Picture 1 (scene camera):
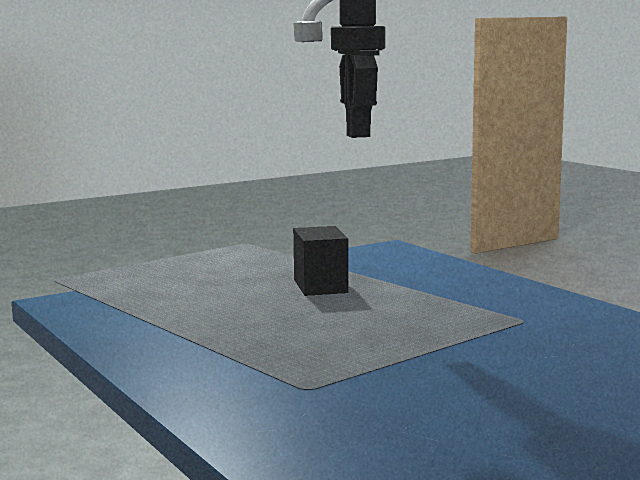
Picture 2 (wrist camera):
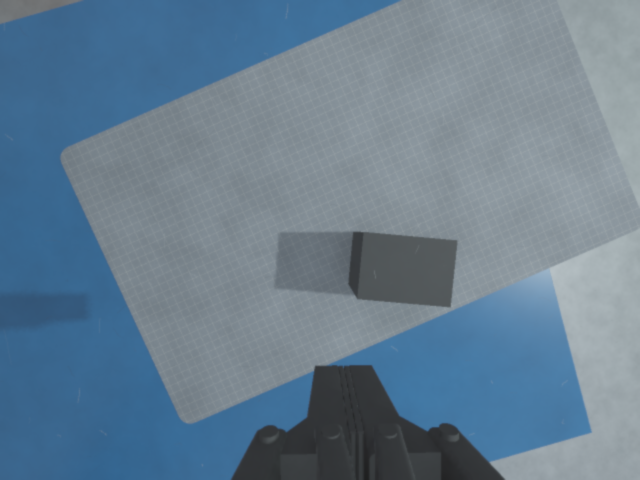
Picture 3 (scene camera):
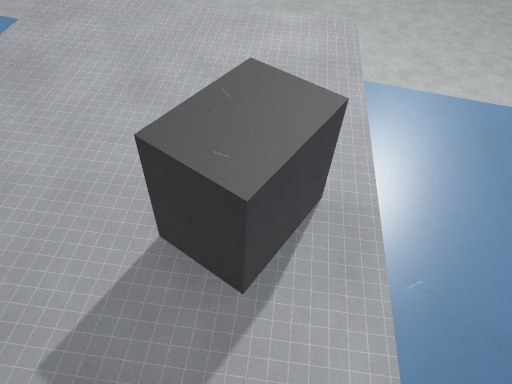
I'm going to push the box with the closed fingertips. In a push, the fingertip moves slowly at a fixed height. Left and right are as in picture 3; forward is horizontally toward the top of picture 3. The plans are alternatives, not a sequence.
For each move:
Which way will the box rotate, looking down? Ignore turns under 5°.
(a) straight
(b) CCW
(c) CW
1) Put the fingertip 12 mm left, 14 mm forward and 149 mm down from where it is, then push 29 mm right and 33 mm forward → b
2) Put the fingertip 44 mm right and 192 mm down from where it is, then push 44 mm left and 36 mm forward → c
